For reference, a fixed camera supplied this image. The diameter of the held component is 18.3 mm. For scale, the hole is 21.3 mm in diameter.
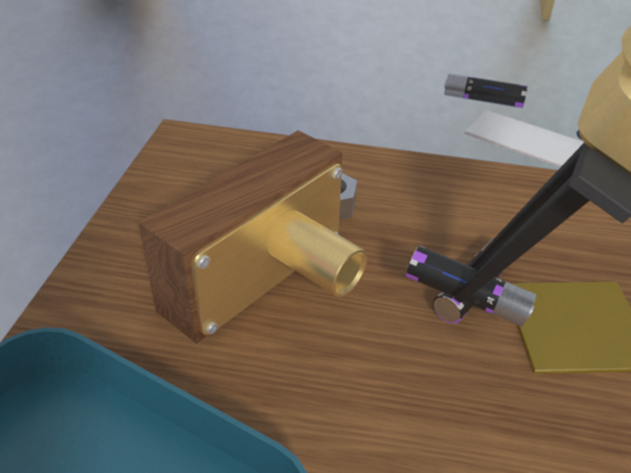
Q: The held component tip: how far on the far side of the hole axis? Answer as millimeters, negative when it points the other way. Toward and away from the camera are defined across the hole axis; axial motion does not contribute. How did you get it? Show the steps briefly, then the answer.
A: Tip at [412, 260], hole at [350, 273]
Gap along the axis ≈ 16.8 mm
Pushed straight in, it lands at [387, 246]
Its miss has a component of 18.1 px to the far side
Scale that way ≈ 0.78 px/mm
Offset = 18.1 / 0.78 = 23.2 mm
Answer: 23.2
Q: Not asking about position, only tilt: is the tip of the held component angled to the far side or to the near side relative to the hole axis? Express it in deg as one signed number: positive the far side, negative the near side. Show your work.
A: If it were straight, the held component would be seen about 69° from end-on
It's seen about 83° from end-on
Its rear end leans 83 - 69 = 14° to the far side, so its tip points to the near side
Answer: -14
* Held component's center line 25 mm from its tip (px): [456, 279]
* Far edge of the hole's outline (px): [358, 277]
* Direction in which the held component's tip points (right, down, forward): [-0.88, -0.38, 0.27]
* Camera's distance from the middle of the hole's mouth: 35.4 cm
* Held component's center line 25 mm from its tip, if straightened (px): [451, 283]
